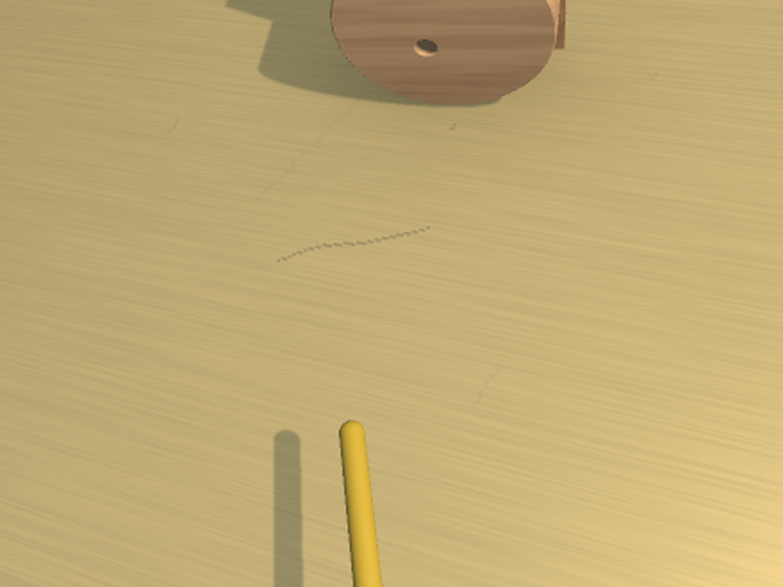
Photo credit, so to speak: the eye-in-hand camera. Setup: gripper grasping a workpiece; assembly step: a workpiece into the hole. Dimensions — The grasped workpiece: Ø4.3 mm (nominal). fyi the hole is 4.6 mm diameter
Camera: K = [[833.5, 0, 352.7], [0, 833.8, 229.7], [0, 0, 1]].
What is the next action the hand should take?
Swing the workpiece's tail end 15.4° to the left and 9.3° further from the camera, pivoting on its tip. Shift the workpiece 1 mm to the right and 2 mm further from the camera. Then push it straight in.
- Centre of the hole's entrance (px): [426, 48]
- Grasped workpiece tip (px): [350, 421]
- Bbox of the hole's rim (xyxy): [415, 40, 436, 55]
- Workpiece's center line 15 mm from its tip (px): [359, 509]
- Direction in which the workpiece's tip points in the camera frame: [-0.10, -0.78, 0.62]
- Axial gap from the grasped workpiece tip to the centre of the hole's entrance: 87 mm
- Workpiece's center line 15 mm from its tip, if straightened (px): [333, 512]
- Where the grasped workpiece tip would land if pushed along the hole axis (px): [422, 39]
